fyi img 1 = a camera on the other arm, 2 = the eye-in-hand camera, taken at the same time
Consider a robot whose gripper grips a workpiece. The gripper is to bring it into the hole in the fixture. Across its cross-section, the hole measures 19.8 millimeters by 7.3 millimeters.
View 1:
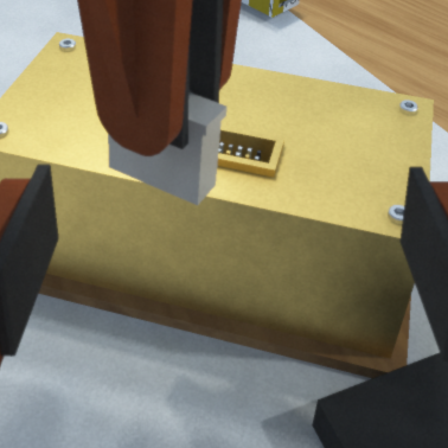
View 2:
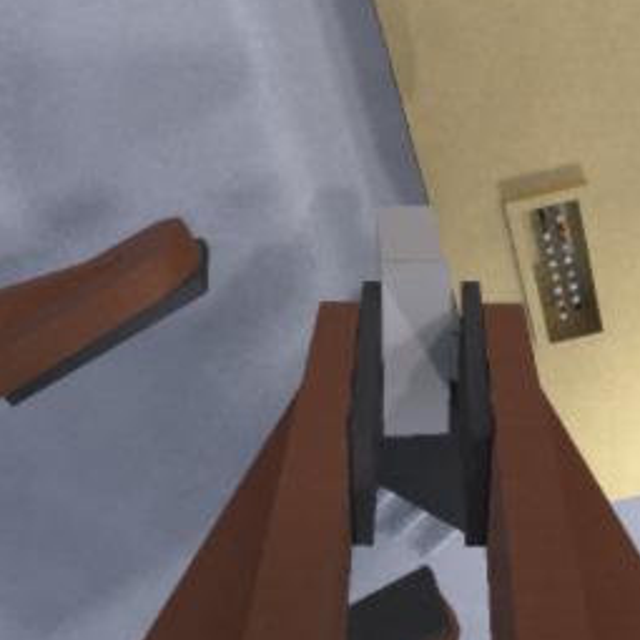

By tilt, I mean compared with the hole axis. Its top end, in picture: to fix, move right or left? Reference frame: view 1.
left
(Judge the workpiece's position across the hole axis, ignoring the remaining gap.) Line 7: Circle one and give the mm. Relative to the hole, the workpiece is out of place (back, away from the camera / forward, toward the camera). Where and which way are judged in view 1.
Forward, toward the camera, 16.3 mm
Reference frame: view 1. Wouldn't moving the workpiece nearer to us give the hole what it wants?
No
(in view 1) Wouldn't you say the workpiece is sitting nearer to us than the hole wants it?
Yes
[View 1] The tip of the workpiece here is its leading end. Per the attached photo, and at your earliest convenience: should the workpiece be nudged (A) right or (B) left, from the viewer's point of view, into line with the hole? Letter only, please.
A
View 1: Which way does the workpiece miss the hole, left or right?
left
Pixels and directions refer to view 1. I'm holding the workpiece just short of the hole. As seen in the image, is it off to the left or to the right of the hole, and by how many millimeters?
To the left, 12.1 mm
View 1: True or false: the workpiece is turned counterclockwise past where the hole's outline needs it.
False
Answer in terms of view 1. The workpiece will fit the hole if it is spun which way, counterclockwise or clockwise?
counterclockwise
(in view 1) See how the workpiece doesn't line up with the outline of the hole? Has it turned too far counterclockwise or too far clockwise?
clockwise
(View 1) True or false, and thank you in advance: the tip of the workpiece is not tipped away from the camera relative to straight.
True
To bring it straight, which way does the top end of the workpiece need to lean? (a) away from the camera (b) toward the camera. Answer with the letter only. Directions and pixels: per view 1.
b
